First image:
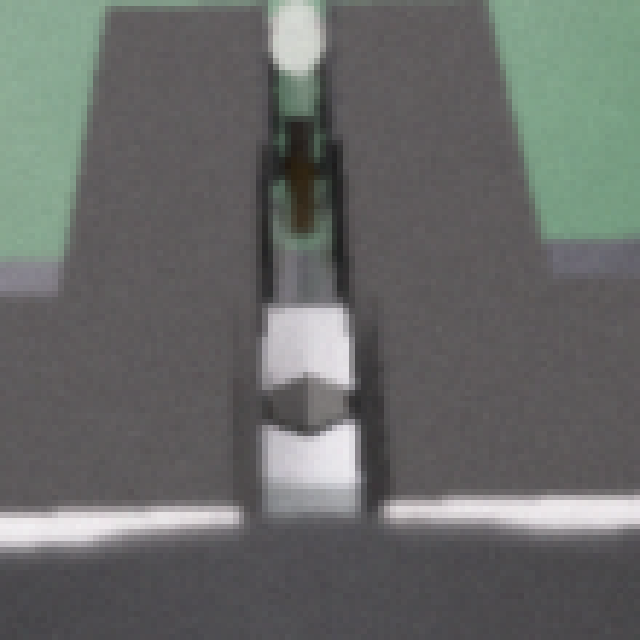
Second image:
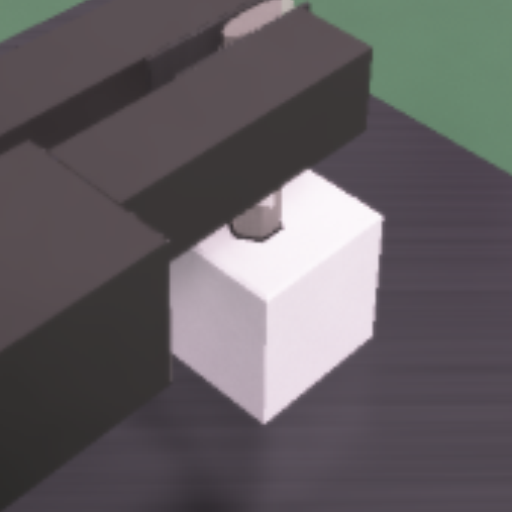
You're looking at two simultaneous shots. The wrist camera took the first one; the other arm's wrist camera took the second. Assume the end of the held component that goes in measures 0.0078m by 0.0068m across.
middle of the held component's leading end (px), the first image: [308, 403]
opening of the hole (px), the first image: [308, 405]
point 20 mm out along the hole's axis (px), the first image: [300, 214]
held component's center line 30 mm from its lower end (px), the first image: [298, 107]
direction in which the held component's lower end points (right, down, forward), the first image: [0.03, 0.86, 0.51]
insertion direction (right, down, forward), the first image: [0.04, 0.86, 0.51]
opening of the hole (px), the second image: [254, 222]
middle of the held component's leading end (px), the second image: [254, 221]
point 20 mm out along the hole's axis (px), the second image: [256, 115]
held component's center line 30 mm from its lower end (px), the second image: [258, 56]
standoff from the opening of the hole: 0 mm
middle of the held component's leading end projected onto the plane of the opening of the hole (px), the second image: [254, 222]
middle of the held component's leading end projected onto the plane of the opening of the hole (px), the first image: [308, 405]
